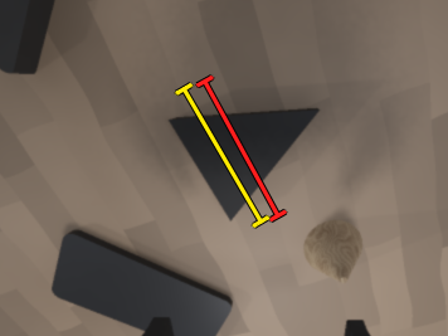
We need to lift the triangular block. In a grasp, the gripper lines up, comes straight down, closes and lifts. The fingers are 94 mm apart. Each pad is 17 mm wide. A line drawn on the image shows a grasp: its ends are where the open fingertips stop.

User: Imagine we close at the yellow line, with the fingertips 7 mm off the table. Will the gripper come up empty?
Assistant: No.
